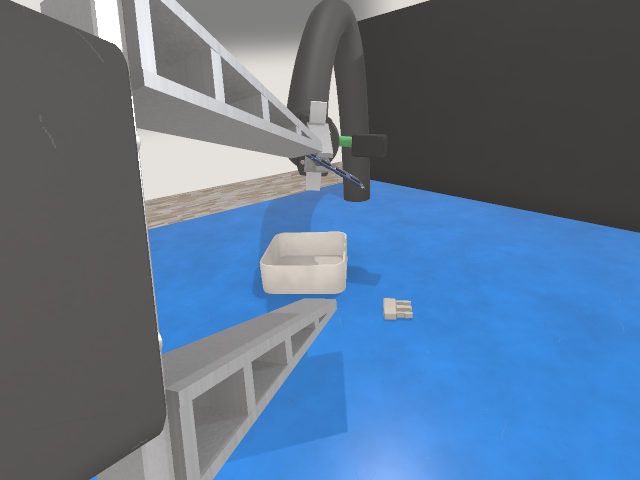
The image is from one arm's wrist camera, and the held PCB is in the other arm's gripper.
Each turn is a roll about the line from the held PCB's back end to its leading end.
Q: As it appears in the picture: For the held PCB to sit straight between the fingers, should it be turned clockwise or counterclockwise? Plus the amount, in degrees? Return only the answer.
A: Counterclockwise, 25°
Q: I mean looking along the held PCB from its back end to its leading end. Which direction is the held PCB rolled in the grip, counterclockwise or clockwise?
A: Counterclockwise
